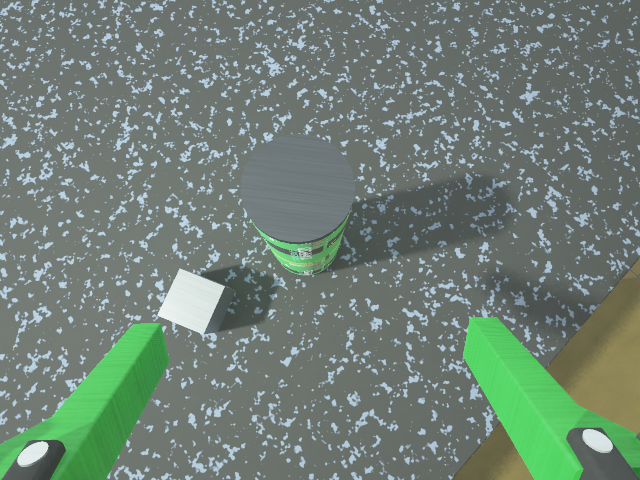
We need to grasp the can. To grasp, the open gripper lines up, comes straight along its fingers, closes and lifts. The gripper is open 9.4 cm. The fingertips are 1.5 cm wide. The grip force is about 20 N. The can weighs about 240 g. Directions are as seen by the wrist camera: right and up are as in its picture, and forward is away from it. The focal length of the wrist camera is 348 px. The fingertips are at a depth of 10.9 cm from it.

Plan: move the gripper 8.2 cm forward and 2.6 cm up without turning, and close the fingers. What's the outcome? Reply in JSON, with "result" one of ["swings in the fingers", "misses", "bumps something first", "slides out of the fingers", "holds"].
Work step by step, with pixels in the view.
Open fingertips: (232, 250) and (404, 248)
Their height above the table: 9.9 cm
Way in: clear.
The fingers overlap it by 1.6 cm from their tips.
They meet a corner or a slope.
That's too steep for friction to hold.
Answer: {"result": "slides out of the fingers"}

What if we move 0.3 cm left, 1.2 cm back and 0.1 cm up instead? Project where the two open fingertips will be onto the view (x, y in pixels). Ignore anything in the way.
(136, 353) and (475, 347)

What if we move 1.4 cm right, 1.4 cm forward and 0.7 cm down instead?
(222, 350) and (488, 345)

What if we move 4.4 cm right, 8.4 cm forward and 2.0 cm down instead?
(312, 334) and (481, 331)

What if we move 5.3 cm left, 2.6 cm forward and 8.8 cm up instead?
(56, 95) and (301, 93)

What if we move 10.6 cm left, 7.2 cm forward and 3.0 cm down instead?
(23, 359) and (205, 355)

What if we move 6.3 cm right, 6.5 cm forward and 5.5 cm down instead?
(350, 415) and (537, 411)

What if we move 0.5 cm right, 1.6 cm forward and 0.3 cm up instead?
(199, 322) and (461, 317)
